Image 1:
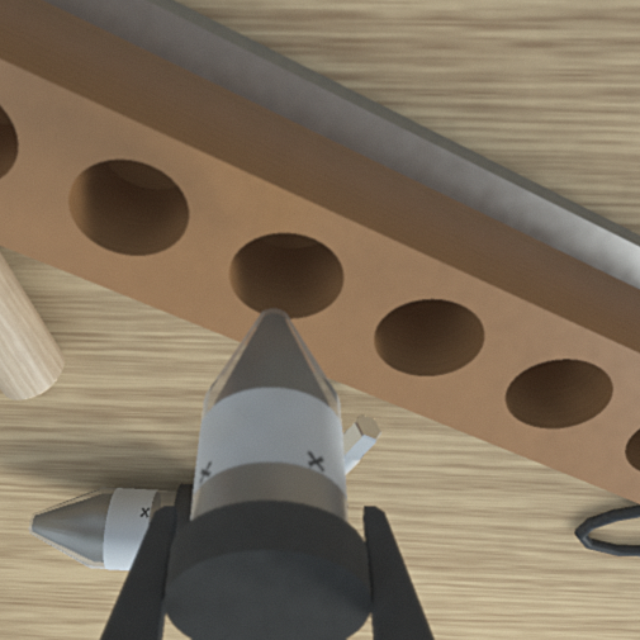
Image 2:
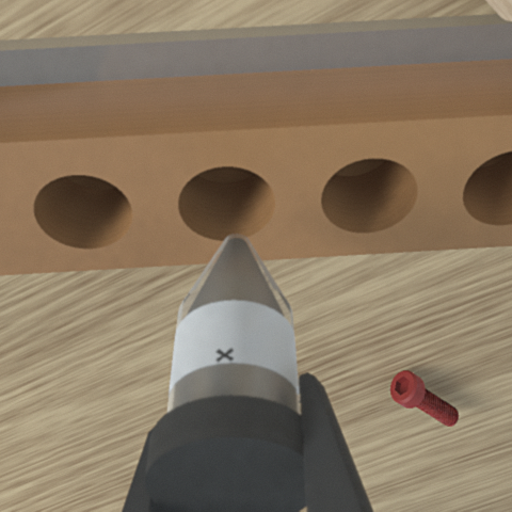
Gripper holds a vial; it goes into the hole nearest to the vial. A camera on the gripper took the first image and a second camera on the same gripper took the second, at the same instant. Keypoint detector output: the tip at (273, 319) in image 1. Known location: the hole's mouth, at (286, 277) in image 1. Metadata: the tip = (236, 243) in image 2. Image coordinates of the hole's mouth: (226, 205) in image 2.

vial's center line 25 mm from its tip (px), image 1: (271, 430)
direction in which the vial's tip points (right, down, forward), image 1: [0.00, -0.55, 0.84]
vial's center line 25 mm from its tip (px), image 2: (235, 336)
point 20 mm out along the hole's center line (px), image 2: (227, 265)
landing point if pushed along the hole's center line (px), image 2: (235, 205)
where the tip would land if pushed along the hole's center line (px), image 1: (277, 273)
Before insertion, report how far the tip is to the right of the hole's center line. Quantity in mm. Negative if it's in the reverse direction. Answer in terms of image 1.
-1.9
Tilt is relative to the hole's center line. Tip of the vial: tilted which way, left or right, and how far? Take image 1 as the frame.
3° to the left
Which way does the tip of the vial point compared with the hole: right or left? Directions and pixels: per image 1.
Left
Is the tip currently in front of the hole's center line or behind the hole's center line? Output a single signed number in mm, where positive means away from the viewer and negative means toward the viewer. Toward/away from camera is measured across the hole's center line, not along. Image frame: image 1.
-1.0
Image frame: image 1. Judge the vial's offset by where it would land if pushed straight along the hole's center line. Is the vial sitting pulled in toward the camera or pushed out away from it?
Pulled in toward the camera, 1.0 mm.
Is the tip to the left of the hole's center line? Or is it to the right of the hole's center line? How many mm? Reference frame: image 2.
2.1 mm right
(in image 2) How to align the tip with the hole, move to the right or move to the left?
left
